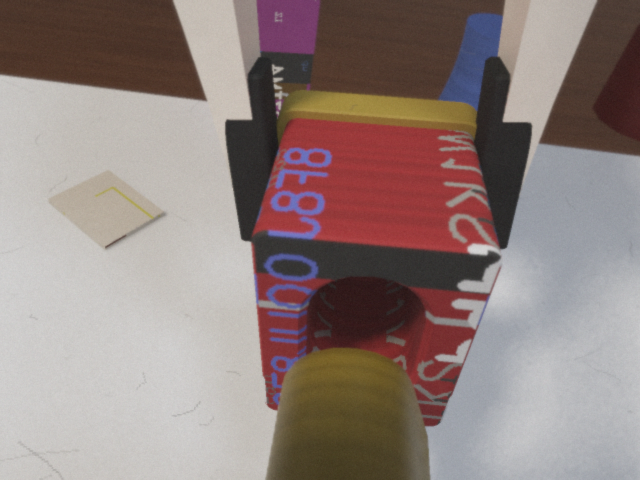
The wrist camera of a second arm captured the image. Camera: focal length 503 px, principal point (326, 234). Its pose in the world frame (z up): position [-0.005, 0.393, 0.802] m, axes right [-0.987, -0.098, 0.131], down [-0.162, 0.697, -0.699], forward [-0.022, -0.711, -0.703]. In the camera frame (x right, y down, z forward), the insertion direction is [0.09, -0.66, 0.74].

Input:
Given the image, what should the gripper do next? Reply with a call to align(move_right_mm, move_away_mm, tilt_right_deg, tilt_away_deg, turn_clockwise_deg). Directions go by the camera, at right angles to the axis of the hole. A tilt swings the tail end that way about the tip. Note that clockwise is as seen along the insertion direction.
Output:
align(0.0, 0.2, 0, 0, 18)

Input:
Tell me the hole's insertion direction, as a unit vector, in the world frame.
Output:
[0.00, -1.00, -0.05]

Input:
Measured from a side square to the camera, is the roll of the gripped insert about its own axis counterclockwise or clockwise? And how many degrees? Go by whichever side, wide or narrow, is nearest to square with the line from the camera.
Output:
14 degrees counterclockwise

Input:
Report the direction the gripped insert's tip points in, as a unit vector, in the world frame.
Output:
[0.00, -1.00, -0.04]

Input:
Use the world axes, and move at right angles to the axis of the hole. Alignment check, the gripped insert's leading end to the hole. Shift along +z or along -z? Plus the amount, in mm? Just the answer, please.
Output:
0 mm

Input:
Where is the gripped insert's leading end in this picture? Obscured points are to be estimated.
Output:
(359, 407)

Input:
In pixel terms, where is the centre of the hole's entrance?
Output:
(362, 348)

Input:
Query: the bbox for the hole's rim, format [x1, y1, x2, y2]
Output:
[305, 282, 426, 399]

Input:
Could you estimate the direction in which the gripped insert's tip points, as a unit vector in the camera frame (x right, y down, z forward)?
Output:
[0.09, -0.67, 0.74]

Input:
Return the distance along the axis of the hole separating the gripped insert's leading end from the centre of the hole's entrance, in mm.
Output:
9

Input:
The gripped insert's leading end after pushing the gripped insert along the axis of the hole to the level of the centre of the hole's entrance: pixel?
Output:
(362, 347)

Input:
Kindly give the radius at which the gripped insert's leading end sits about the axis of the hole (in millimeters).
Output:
0
